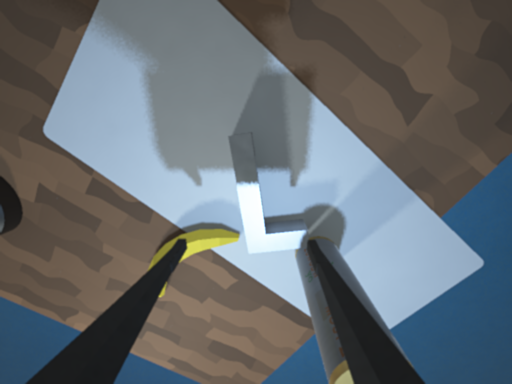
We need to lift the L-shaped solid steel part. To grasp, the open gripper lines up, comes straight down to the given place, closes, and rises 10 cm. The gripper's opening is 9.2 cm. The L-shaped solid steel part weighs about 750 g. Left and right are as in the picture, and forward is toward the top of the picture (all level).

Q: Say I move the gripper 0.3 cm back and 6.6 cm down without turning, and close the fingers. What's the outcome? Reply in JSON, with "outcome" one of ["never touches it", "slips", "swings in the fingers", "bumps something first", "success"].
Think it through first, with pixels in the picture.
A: Open fingertips: [208, 212] and [293, 212]
Their height above the table: 1.4 cm
Way in: clear.
The fingers overlap it by 1.2 cm from their tips.
Width at the pads: 2.1 cm
Once gripped, the pads press on it about 5° from head-on.
Weight: about 750 g
Center of mass: [260, 205], 1.1 cm horizontally from the middle of where it's gripped
The pads can hold that.
Answer: {"outcome": "success"}

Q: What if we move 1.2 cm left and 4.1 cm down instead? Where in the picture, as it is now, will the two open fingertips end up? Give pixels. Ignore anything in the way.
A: [189, 219] and [284, 220]

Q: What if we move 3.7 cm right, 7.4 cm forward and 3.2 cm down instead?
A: [236, 141] and [351, 141]

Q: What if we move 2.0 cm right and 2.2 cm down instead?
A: [218, 229] and [324, 230]

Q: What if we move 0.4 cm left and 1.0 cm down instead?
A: [186, 236] and [299, 237]
